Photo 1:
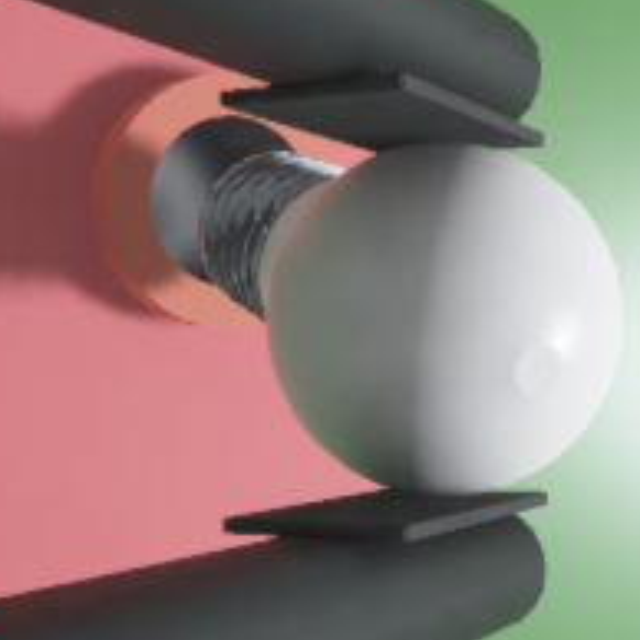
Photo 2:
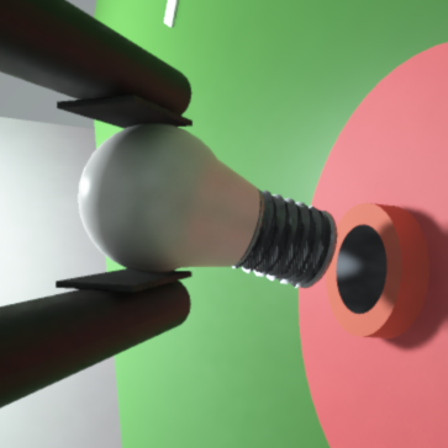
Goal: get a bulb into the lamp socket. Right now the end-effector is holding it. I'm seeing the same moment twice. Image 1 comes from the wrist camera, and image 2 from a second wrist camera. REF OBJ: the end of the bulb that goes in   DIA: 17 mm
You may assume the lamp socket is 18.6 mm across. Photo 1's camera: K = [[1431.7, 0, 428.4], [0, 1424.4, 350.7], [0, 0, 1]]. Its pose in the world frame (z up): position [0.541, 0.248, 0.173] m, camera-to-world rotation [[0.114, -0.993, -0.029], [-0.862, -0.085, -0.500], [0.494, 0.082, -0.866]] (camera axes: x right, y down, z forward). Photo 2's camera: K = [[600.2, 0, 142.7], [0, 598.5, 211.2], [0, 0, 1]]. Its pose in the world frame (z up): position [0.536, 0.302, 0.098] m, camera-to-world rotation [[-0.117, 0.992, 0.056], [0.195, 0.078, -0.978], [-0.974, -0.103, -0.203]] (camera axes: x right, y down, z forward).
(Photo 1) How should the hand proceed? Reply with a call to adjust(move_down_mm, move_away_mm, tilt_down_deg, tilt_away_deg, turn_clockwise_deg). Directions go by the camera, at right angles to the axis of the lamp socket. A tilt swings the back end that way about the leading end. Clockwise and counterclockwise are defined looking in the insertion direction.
adjust(-2.9, -0.2, -11, 0, 0)
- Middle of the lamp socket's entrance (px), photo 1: (233, 202)
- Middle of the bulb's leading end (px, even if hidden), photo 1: (272, 230)
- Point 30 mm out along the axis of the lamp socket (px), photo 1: (359, 199)
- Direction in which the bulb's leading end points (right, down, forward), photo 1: [-0.48, -0.28, 0.83]
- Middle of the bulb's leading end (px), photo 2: (315, 250)
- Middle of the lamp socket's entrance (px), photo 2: (359, 268)
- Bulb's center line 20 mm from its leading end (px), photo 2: (225, 221)
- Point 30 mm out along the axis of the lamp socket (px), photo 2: (221, 256)
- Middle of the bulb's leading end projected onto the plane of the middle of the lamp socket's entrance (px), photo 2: (360, 254)
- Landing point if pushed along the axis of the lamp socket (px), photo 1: (235, 229)
